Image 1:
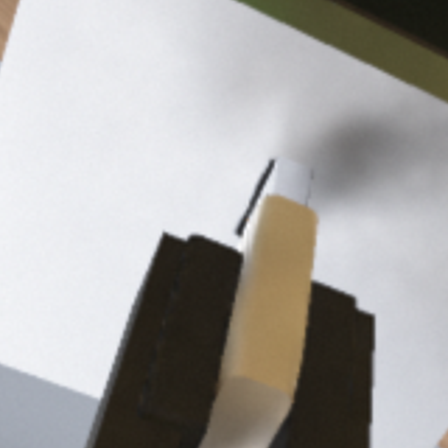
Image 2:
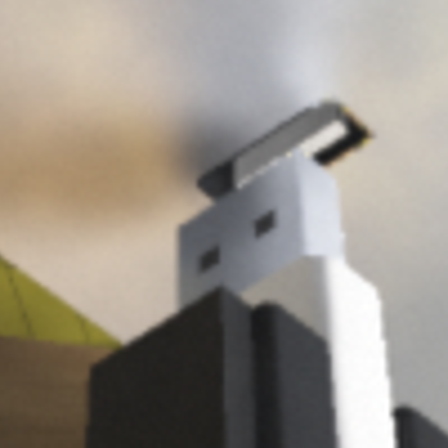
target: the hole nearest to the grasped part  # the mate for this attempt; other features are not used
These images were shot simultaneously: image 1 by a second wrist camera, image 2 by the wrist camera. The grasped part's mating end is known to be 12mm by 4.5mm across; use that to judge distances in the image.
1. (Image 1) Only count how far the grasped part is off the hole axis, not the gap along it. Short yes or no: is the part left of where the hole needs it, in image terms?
No

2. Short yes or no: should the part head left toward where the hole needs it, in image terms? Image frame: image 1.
Yes

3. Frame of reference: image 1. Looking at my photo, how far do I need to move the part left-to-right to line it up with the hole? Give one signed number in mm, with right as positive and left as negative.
-0.8 mm

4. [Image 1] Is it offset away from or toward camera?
Toward
